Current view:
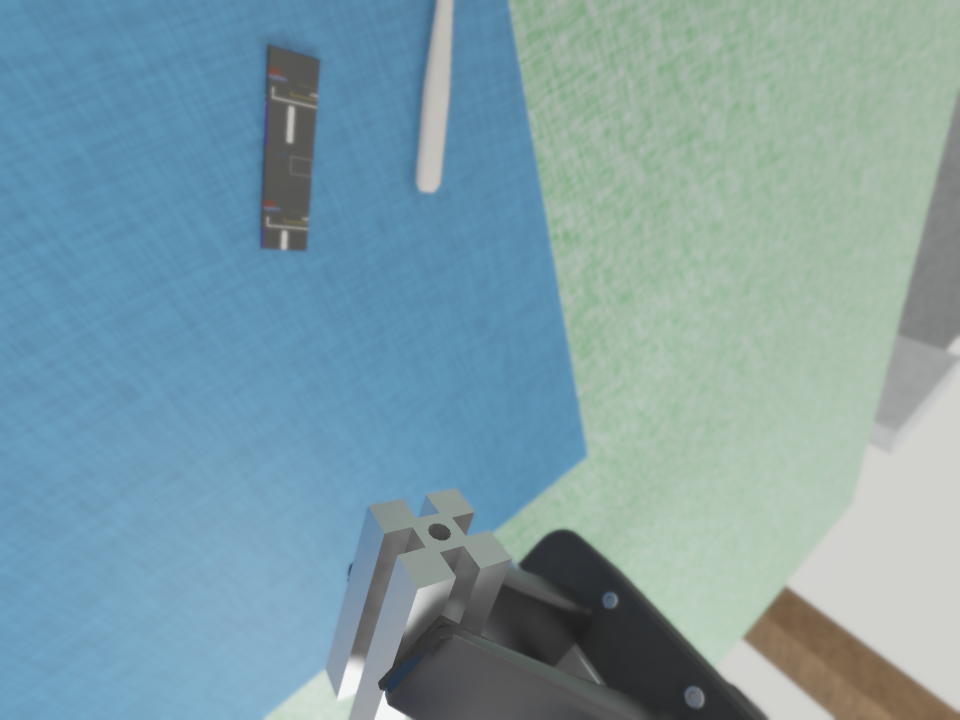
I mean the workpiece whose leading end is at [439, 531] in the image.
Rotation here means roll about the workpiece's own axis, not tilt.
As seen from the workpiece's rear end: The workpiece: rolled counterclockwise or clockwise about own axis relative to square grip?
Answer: Clockwise
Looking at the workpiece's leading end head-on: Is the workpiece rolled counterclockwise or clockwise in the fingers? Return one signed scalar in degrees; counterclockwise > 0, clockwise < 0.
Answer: 10.3
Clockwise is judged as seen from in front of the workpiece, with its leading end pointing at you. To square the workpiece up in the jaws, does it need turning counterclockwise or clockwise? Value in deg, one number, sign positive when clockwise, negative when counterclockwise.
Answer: 10.3
